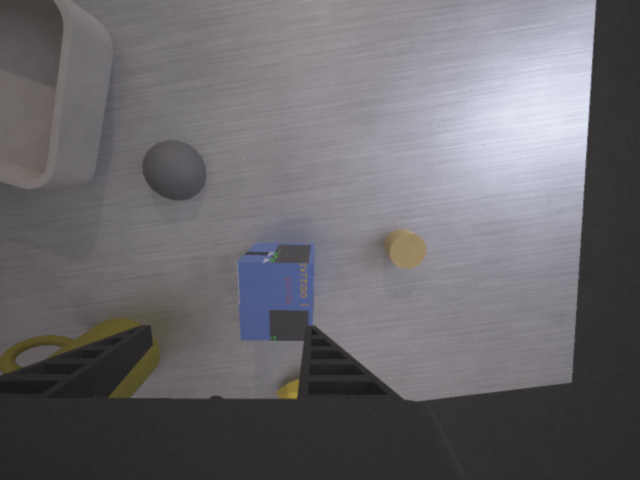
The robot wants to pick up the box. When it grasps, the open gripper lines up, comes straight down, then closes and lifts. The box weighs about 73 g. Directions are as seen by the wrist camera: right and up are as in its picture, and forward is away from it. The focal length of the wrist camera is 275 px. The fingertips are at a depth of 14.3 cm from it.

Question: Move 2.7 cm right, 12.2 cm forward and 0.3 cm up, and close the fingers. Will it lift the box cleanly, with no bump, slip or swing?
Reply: No.

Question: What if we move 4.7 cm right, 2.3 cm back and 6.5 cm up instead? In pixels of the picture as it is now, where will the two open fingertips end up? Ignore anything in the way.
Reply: (227, 203) and (409, 204)

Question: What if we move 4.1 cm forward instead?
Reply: (189, 313) and (308, 314)
